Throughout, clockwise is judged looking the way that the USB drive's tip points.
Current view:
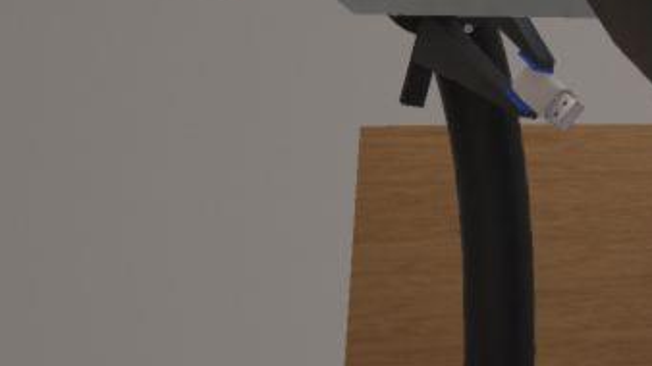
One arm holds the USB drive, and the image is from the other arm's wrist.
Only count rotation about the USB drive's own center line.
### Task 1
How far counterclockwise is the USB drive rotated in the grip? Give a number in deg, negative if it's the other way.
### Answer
+25
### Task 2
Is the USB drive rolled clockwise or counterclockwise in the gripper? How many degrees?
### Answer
counterclockwise, 25°
